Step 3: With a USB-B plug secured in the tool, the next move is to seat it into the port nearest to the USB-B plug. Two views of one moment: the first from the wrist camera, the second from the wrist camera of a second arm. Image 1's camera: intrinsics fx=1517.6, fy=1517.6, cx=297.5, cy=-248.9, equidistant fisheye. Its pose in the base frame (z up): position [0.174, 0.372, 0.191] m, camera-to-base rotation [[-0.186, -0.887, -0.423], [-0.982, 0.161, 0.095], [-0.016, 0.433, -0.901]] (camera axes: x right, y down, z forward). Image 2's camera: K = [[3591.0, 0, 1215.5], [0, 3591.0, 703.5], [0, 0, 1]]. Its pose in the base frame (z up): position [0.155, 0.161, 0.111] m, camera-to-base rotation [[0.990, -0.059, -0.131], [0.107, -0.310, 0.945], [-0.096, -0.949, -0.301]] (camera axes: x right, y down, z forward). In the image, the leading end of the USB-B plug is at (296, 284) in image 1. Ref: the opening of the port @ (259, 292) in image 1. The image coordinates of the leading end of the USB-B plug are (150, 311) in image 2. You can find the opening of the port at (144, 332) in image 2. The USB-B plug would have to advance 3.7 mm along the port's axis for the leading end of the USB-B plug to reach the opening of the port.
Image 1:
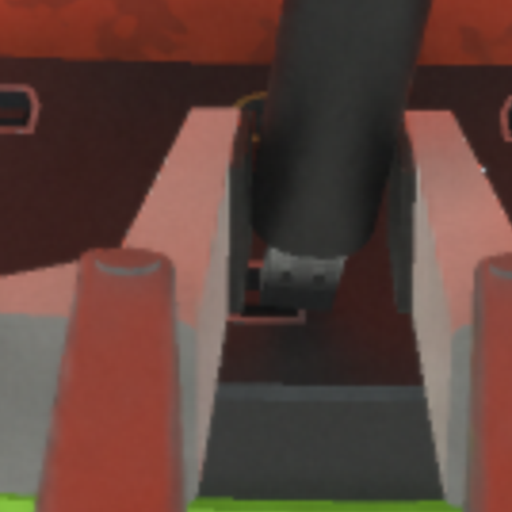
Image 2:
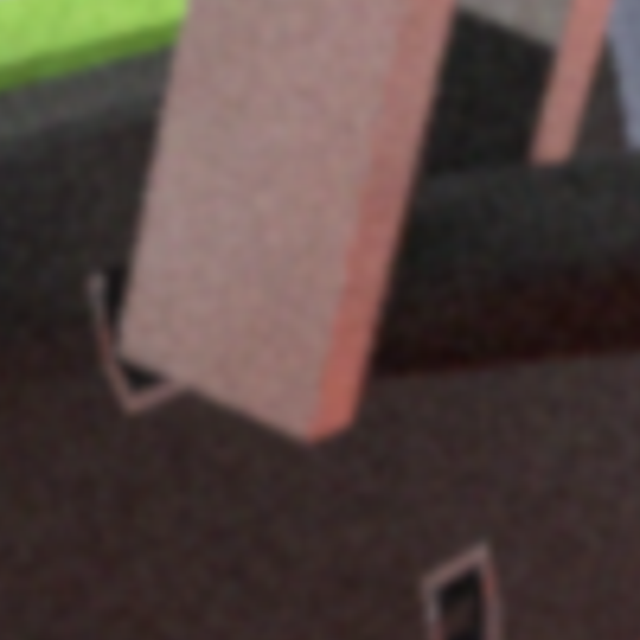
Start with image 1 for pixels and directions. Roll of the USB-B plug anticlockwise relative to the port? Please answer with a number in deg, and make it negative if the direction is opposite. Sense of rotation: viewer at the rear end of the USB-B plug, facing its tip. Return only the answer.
0

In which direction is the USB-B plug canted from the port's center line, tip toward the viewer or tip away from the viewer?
away

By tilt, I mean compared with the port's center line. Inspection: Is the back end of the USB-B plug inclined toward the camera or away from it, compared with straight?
The back end is inclined 5° toward the camera.

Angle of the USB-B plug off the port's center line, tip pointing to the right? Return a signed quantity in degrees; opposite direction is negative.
-7

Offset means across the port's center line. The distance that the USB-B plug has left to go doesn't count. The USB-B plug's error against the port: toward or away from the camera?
Toward

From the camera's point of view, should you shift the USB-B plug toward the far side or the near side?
The far side

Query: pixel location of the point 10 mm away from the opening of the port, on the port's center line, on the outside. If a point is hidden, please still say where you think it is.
(259, 230)

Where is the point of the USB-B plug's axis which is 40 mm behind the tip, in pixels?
(351, 25)

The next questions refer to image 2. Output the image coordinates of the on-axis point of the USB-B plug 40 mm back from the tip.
(621, 253)

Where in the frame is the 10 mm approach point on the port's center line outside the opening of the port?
(267, 328)

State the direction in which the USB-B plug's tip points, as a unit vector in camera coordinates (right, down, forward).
[-0.89, 0.04, 0.45]

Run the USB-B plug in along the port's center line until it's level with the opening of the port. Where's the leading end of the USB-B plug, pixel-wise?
(104, 312)

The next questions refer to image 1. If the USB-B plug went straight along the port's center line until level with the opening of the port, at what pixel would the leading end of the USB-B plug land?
(295, 307)

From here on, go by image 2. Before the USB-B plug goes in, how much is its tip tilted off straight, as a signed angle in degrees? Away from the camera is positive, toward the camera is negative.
+8°

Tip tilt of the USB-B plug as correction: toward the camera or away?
As correction, the tip should be tilted 8° toward the camera.

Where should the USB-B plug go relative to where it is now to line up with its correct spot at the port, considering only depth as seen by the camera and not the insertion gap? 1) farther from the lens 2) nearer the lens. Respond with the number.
1

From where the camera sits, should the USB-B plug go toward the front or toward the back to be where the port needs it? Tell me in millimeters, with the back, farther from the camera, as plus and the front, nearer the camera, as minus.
+4.6 mm
